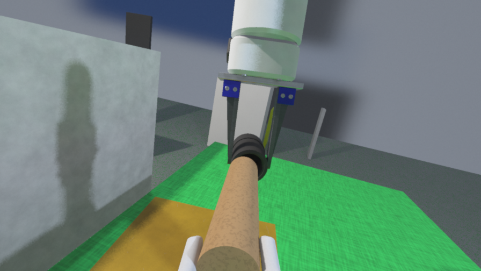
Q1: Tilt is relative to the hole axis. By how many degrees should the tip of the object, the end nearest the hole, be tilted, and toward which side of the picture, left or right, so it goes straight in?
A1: 4° to the left
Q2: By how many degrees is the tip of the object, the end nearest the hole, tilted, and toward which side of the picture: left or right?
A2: 4° to the right
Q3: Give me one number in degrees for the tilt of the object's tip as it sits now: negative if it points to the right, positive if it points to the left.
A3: -4°
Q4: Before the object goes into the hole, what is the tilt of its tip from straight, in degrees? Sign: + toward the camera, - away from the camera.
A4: -5°
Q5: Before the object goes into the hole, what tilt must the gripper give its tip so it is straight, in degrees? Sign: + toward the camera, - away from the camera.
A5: +5°
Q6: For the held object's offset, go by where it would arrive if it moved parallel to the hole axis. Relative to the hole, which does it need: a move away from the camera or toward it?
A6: away
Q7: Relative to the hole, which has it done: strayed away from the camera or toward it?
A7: toward
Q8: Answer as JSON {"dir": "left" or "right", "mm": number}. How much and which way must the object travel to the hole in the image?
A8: {"dir": "right", "mm": 6.2}
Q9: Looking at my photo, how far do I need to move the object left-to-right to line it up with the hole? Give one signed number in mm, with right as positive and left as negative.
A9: +6.2 mm
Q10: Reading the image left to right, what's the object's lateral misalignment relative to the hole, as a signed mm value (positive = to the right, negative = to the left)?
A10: -6.2 mm
